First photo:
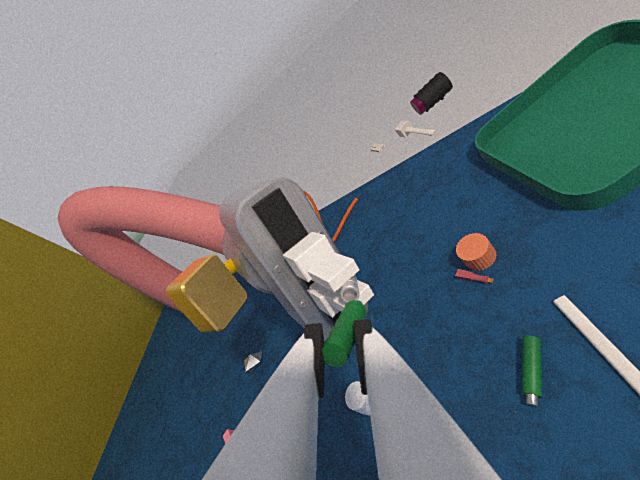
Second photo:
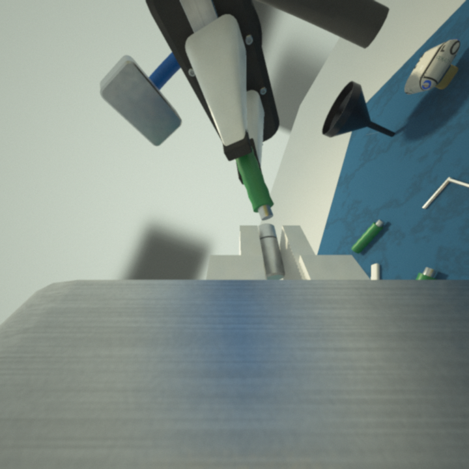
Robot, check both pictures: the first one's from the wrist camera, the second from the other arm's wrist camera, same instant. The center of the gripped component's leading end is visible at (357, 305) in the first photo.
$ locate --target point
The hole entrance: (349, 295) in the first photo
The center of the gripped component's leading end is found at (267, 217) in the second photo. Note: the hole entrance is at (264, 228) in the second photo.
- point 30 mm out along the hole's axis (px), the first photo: (353, 326)
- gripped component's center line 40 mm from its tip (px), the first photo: (337, 347)
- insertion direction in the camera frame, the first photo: [0.03, -0.33, 0.94]
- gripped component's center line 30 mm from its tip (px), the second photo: (249, 169)
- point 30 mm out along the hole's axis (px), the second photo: (254, 183)
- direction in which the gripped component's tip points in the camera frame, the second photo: [0.30, 0.93, -0.23]
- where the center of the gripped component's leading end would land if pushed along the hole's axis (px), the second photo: (270, 230)
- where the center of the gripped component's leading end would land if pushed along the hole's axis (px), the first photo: (356, 298)
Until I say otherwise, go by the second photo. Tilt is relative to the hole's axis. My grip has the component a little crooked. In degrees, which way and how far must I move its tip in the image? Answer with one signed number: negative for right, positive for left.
8.1°
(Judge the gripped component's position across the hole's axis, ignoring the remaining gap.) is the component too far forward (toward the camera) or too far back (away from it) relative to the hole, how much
too far back, 3.0 mm
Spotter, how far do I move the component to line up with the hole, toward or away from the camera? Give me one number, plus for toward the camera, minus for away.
+3.0 mm
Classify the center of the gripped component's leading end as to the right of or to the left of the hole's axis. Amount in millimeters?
right, 2.9 mm
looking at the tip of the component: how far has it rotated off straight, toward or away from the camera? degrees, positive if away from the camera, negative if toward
+15.0°
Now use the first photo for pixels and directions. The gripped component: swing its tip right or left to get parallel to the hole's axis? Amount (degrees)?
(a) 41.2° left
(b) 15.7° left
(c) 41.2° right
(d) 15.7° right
b
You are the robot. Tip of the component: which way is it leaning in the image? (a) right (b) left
a
